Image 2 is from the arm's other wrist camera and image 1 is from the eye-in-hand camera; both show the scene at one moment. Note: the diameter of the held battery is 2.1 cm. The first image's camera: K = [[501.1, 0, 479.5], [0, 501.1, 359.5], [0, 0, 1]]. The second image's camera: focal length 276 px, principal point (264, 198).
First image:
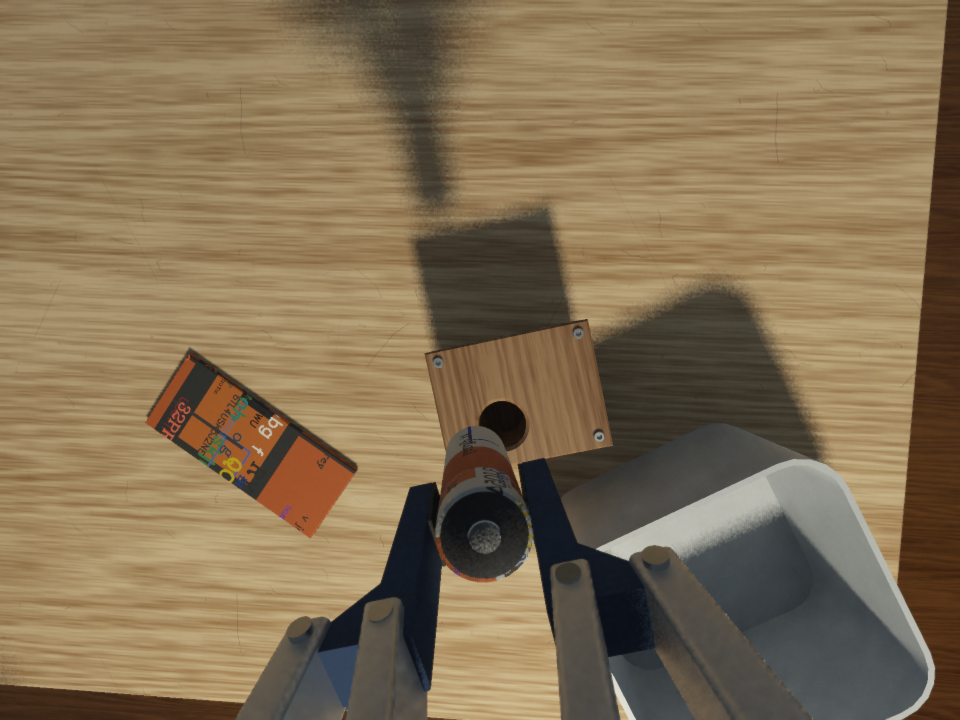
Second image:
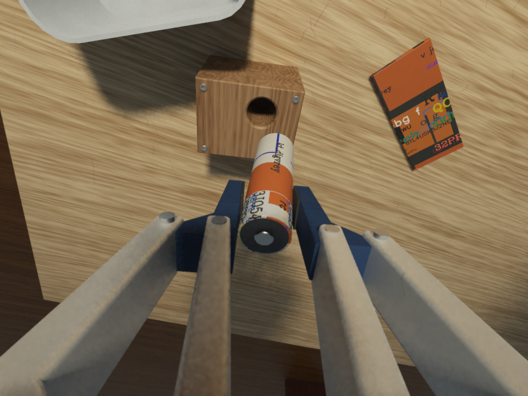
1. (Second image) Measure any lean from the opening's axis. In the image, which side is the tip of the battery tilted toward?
Right

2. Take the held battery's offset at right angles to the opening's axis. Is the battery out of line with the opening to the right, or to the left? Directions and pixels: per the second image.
right

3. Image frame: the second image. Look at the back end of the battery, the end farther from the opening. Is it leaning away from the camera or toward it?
Toward it

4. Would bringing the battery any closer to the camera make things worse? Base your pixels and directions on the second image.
No

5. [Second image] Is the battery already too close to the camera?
No

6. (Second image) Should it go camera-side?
Yes.
